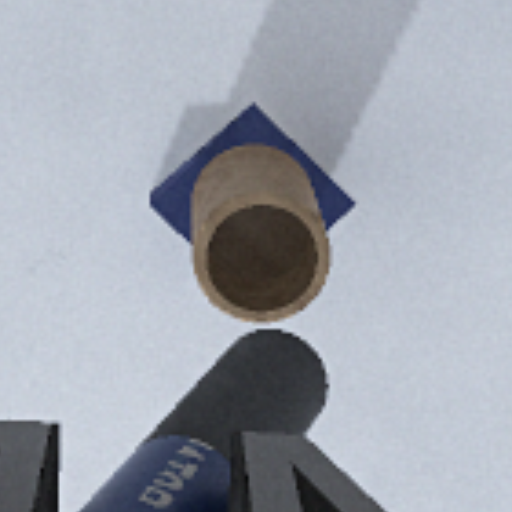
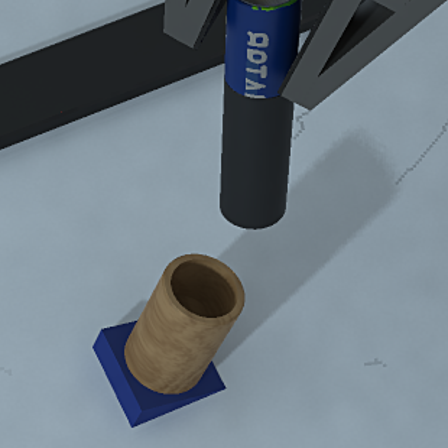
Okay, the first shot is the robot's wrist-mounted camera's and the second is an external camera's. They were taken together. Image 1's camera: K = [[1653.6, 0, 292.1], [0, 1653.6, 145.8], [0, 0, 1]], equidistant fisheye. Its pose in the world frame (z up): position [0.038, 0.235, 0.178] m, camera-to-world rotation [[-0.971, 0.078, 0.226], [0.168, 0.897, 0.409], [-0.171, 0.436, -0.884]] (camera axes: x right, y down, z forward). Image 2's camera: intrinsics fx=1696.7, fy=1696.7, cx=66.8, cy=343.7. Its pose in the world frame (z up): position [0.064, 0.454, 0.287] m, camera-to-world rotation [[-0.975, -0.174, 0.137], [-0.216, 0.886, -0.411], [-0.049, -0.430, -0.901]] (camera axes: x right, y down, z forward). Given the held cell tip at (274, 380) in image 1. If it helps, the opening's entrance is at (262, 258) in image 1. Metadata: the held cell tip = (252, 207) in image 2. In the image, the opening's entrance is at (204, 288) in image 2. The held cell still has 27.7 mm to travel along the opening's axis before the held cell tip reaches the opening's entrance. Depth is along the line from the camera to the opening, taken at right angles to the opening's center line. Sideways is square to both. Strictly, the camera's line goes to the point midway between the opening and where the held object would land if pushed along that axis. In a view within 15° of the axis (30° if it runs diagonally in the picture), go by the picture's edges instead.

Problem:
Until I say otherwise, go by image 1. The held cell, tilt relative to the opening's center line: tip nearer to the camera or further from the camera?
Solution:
further

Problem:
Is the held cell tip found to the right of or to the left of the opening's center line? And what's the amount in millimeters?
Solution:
0.7 mm left

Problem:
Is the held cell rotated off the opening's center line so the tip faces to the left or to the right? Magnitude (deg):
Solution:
18° right

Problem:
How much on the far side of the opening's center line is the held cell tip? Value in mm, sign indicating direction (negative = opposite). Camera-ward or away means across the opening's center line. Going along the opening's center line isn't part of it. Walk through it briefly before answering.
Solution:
Image 1: tip at (274, 380), opening at (262, 258)
Image 2: tip at (252, 207), opening at (204, 288)
Let g be the gap along the axis, d the offset away from image 1's camera, and s the offset to the right in image 1
s ≈ -0.7 mm
In image 1 it looks 11.4 mm out along the axis: 0.29 g + 0.96 d + 0.01 s = 11.4
In image 2 it looks 14.9 mm out along the axis: 0.64 g - 0.75 d + 0.19 s = 14.9
Solving: g = 27.6 mm, d = 3.5 mm
Answer: +3.5
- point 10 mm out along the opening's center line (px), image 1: (266, 286)
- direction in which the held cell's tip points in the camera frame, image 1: [0.25, -0.21, 0.95]
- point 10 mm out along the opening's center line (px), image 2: (223, 255)
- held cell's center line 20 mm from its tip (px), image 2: (258, 113)
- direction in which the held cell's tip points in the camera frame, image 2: [0.04, 0.64, 0.76]
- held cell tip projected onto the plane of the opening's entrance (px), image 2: (197, 303)
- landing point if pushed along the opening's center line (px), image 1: (260, 290)

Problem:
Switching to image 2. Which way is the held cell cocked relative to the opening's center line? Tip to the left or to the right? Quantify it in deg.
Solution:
18° right

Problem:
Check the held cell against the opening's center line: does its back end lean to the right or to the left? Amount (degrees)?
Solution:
18° left
